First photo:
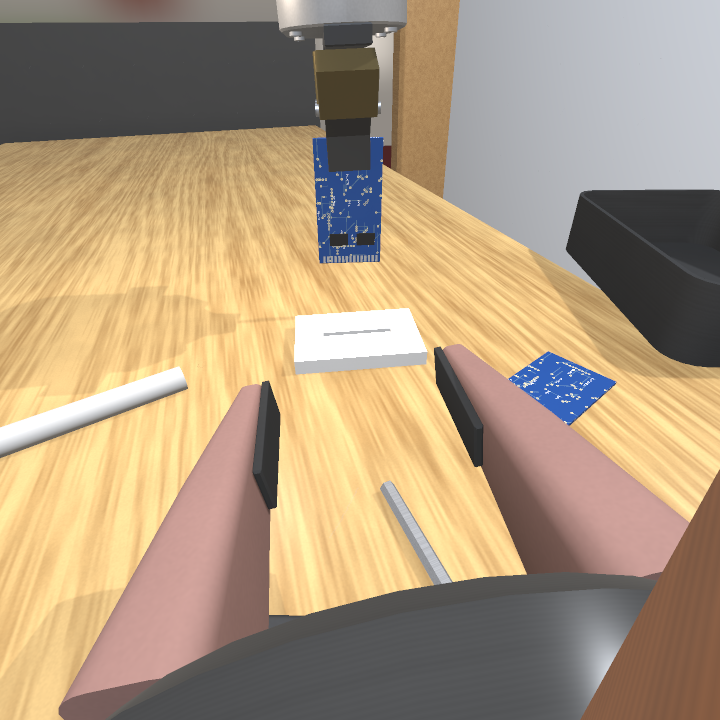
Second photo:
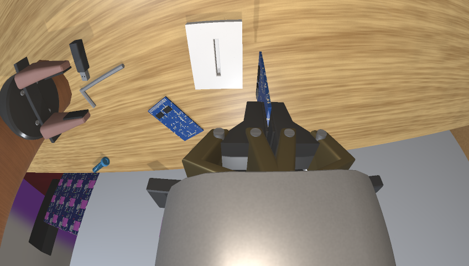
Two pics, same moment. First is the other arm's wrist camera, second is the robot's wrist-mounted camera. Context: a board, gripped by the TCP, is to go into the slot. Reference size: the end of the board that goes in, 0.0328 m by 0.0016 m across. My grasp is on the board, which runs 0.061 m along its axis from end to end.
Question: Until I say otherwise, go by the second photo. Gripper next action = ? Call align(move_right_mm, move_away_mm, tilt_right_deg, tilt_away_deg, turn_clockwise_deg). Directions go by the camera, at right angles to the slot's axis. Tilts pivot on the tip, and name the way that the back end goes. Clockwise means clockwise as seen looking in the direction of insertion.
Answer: align(-32.8, 1.9, 1, -1, -2)
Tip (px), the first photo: (349, 262)
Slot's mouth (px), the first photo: (357, 331)
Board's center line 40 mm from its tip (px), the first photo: (348, 184)
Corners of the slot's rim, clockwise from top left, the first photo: (323, 332), (389, 327), (391, 330), (323, 335)
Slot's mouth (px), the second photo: (217, 58)
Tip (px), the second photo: (258, 71)
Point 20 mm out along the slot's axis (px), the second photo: (214, 69)
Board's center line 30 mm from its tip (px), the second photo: (261, 95)
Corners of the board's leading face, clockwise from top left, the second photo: (259, 51), (261, 51), (258, 89), (256, 89)
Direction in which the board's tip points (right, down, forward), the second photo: [0.03, -0.74, 0.67]
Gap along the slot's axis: 24 mm
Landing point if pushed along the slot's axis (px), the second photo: (256, 57)
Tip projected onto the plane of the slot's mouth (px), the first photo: (351, 302)
